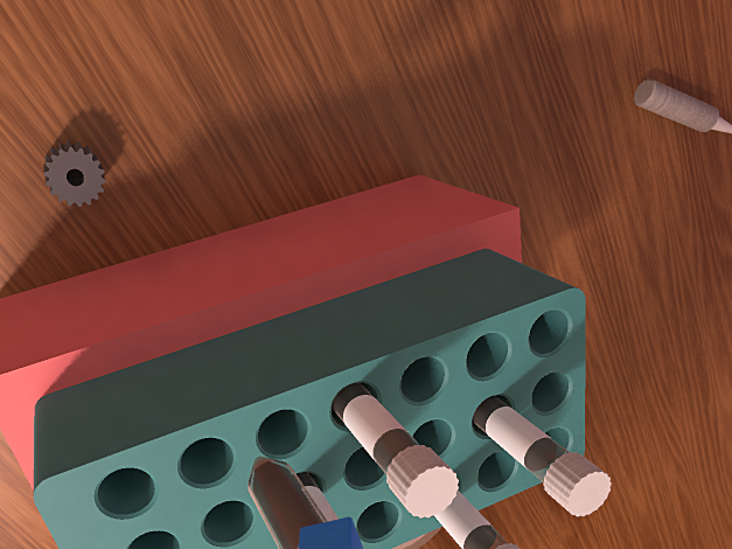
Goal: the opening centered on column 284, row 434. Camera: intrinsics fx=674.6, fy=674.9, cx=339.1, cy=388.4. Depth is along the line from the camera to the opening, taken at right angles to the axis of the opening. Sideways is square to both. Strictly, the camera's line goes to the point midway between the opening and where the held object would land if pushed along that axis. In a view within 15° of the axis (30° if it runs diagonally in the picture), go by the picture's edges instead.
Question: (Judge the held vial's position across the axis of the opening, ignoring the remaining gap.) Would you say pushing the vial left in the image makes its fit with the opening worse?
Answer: Yes

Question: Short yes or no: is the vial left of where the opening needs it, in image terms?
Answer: Yes

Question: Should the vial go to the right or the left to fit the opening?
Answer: It should go to the right.

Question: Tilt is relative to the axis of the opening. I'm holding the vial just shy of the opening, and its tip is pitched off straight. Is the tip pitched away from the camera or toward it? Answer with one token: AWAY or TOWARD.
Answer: AWAY

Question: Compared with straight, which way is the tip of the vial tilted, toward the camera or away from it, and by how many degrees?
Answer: Away from the camera, 2°

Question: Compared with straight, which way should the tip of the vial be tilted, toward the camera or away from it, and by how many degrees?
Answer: Toward the camera, 2°

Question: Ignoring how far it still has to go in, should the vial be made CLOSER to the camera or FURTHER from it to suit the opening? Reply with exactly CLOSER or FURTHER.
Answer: FURTHER
